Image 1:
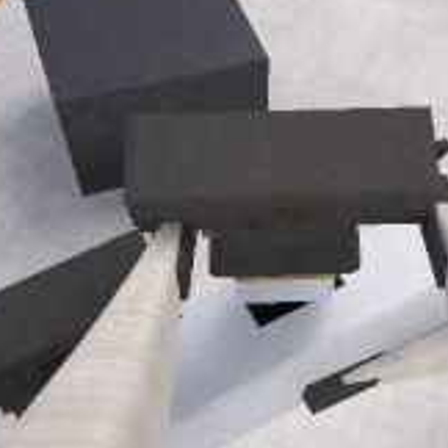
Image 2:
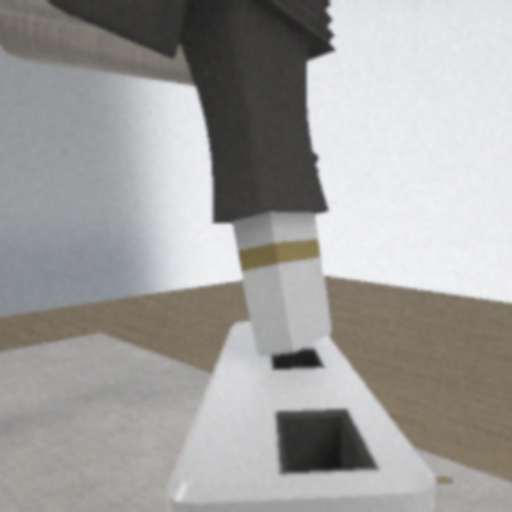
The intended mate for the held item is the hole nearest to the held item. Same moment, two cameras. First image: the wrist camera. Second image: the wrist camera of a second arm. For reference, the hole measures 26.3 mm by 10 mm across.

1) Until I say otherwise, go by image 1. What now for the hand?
Swing the held item's tail end 8.3 degrees farther from the camera, pivoting on its leading end. Turn it 26.5 degrees counterclockwise, as seen from its tail end. Move the held item 2.2 mm right. Then slide it straight in.
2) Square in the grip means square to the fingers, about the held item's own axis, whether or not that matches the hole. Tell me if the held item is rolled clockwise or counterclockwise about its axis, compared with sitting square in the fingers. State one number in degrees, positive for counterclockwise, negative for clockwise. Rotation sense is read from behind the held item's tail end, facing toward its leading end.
-0.1
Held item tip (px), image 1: (285, 287)
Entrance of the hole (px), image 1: (293, 289)
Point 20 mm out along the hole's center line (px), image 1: (291, 254)
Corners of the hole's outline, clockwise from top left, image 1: (244, 296), (324, 257), (341, 283), (260, 324)
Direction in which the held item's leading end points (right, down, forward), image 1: [-0.03, 0.35, 0.94]
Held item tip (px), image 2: (296, 344)
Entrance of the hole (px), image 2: (295, 357)
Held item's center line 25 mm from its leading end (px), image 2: (278, 232)
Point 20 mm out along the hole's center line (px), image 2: (293, 268)
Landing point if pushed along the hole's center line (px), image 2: (297, 356)
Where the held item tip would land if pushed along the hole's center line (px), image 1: (285, 291)
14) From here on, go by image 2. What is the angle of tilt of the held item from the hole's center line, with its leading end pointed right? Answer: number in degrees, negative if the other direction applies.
8.1
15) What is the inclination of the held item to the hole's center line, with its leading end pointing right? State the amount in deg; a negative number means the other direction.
8.1
